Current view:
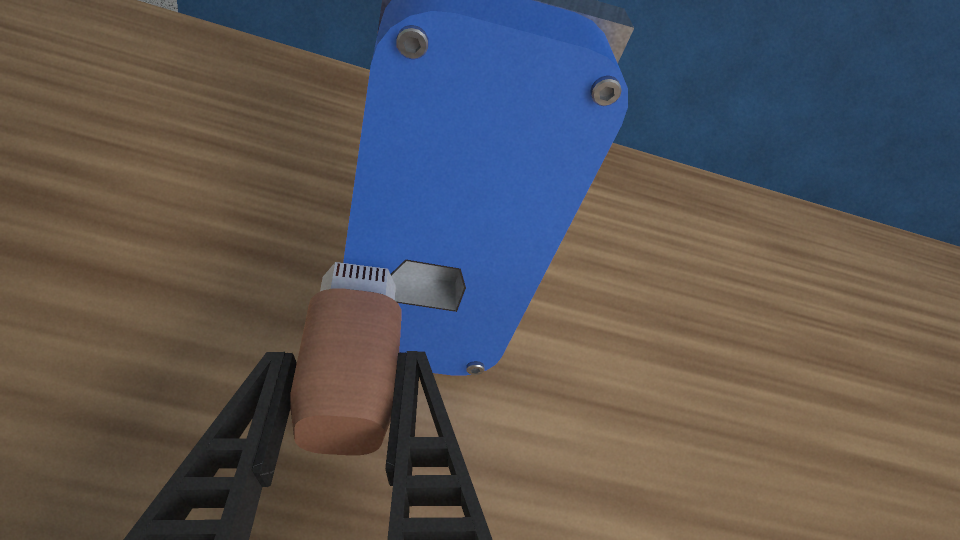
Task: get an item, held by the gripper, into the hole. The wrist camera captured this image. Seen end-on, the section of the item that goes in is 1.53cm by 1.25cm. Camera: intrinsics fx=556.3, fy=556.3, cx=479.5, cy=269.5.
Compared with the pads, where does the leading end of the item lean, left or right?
left
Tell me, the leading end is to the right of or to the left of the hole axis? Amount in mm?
left, 14.4 mm
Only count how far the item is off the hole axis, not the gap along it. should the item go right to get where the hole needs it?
yes
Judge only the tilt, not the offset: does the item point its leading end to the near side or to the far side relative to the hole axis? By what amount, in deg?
near side, 1°
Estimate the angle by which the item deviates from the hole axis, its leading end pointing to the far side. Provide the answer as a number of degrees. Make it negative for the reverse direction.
-1
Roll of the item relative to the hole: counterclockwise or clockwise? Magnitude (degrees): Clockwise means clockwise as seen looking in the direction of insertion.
counterclockwise, 2°
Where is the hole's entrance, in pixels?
[426, 285]
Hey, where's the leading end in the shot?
[359, 284]
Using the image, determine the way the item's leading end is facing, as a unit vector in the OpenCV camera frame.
[-0.05, -0.73, 0.68]
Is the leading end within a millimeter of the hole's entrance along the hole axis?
yes
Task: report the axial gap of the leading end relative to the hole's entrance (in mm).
0.4 mm
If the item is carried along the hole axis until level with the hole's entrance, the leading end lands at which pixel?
[359, 282]
